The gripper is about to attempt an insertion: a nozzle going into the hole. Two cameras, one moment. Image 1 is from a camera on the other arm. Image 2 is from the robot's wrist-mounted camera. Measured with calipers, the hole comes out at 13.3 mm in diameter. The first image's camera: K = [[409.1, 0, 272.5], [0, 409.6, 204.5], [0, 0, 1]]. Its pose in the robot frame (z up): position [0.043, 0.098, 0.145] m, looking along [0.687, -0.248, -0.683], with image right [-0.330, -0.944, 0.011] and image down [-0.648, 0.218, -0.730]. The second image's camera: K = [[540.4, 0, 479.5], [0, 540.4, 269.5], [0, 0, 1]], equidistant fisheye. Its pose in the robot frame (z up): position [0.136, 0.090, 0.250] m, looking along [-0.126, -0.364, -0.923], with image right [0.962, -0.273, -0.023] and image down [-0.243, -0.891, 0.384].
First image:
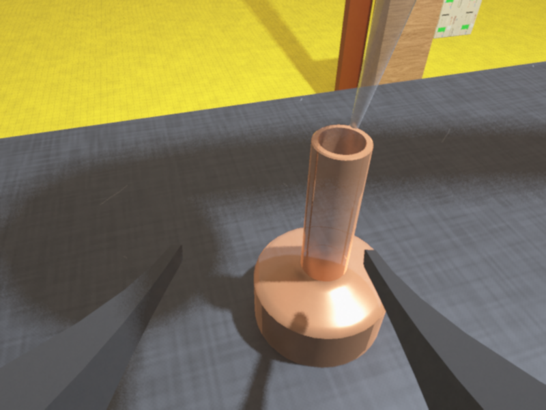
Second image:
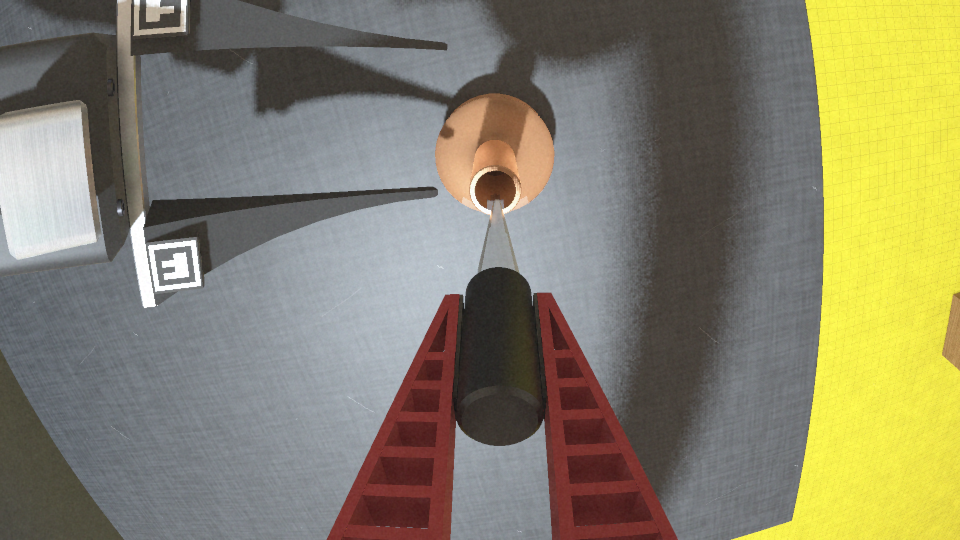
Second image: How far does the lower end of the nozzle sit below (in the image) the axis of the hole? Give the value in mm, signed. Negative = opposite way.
+2.8

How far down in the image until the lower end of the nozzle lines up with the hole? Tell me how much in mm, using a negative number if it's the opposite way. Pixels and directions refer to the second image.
-2.8

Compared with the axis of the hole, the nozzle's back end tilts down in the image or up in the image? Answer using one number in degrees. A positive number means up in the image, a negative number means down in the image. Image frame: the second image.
-8

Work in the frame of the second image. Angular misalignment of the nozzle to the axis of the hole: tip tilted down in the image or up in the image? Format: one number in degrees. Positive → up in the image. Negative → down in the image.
+8

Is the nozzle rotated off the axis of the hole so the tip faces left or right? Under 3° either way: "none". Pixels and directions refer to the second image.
none

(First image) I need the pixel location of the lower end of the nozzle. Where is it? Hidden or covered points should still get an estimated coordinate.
(354, 126)

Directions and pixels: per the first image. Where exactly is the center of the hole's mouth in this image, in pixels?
(342, 140)

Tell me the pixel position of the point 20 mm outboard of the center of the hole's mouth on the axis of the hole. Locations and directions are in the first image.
(352, 71)

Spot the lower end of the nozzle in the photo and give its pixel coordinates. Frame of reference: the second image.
(496, 202)

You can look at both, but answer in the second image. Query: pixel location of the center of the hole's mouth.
(495, 190)

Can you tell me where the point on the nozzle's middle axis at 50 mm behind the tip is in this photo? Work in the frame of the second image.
(498, 289)

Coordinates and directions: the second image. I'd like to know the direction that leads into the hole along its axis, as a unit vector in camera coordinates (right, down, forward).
[0.02, -0.38, 0.92]

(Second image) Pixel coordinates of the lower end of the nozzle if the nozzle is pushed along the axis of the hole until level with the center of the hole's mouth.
(496, 199)

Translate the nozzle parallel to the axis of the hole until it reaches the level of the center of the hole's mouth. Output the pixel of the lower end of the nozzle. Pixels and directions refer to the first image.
(351, 139)
